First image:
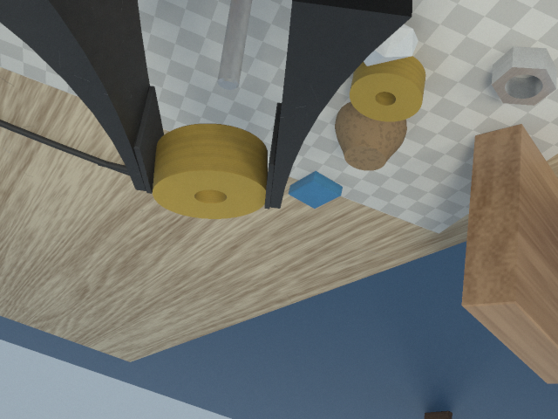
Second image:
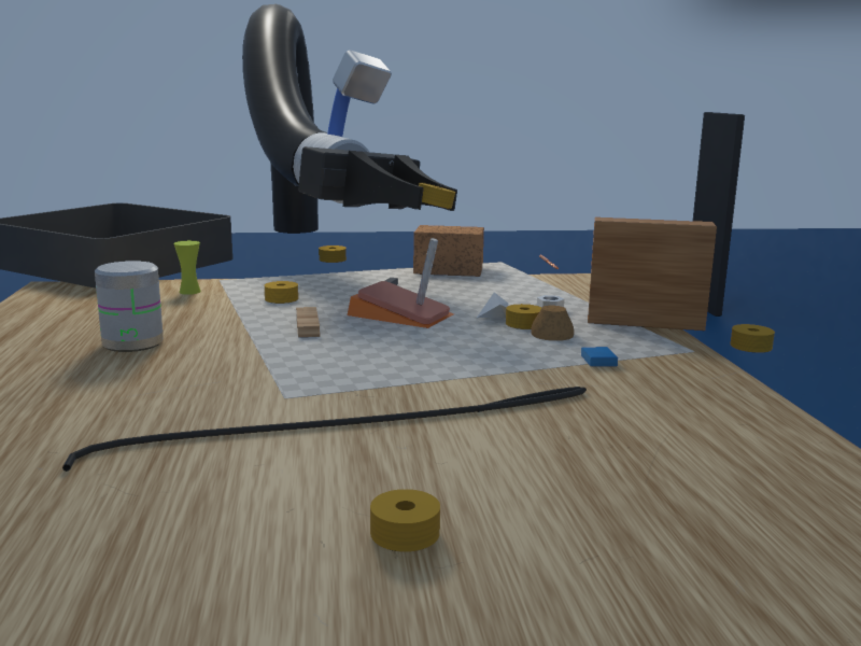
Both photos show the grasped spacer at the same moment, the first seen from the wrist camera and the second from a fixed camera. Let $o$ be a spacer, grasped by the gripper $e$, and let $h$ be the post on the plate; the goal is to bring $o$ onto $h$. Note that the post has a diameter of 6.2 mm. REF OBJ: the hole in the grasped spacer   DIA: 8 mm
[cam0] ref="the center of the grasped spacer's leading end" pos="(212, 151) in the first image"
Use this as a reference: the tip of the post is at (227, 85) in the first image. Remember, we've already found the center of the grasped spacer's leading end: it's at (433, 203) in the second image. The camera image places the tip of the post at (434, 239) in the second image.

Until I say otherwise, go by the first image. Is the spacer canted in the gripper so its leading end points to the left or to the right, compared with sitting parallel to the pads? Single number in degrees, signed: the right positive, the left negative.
-7.1

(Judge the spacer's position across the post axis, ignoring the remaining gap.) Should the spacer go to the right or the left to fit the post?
It should go to the right.

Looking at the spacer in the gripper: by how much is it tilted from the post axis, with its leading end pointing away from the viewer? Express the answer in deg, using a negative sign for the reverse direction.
7.7

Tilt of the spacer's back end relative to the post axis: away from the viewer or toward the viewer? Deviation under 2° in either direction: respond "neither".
Toward

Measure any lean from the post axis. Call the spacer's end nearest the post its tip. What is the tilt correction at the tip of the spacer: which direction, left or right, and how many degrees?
Right, 6.2°

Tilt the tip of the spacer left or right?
Right

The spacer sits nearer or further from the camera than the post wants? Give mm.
Nearer, 11 mm.
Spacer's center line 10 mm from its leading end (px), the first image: (211, 187)
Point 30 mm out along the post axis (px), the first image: (211, 184)
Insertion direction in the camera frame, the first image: [0.12, -0.95, 0.29]
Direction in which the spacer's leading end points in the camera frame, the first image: [-0.01, -0.92, 0.40]
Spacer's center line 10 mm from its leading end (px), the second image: (436, 190)
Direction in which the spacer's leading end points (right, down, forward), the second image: [-0.25, 0.95, 0.20]
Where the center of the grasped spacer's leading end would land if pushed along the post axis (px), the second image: (426, 234)
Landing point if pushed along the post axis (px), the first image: (226, 66)

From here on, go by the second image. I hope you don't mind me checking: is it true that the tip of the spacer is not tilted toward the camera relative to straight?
No

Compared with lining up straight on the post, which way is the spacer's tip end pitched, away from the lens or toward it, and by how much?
Toward the lens, 9.8°
